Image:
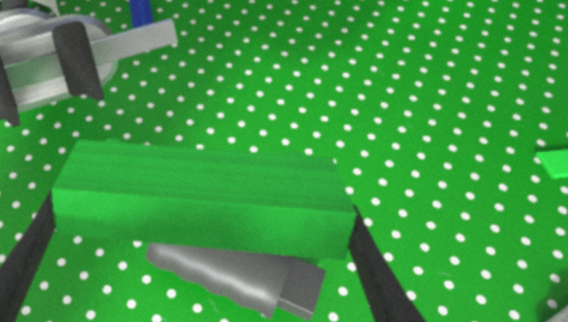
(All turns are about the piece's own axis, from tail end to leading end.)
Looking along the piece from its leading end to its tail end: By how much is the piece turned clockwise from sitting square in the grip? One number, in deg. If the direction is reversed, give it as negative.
-1
